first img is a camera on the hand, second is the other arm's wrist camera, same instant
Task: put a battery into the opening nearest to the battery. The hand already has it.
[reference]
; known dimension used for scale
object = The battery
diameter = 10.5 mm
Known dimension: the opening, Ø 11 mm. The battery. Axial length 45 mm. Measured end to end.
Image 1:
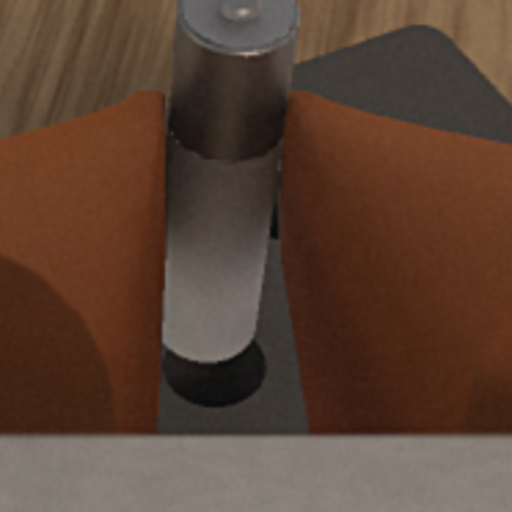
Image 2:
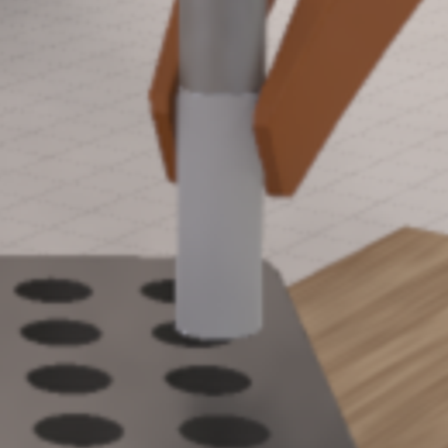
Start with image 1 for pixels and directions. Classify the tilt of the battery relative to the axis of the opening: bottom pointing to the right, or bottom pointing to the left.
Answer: left
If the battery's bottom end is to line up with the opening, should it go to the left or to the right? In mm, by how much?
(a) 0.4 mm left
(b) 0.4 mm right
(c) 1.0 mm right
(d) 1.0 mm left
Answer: c
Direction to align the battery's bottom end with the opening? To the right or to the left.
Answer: right
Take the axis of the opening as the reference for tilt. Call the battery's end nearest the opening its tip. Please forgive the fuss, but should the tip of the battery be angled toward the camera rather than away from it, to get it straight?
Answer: Yes
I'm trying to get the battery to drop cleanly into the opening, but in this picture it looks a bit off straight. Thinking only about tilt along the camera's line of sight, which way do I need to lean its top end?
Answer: Away from the camera
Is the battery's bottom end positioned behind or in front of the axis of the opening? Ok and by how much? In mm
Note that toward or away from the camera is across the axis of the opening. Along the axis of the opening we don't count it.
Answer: behind, 0.2 mm
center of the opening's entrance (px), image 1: (214, 365)
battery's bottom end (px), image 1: (205, 322)
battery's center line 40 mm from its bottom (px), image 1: (235, 42)
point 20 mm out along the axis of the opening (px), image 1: (216, 237)
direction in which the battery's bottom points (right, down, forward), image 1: [-0.06, 0.69, 0.72]
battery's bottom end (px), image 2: (218, 329)
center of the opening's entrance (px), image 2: (207, 380)
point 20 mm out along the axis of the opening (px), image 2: (216, 227)
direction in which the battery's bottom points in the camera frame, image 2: [0.02, 0.96, 0.29]
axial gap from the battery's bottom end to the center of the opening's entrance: 6.9 mm
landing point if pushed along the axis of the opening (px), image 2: (215, 382)
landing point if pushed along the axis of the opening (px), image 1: (204, 364)
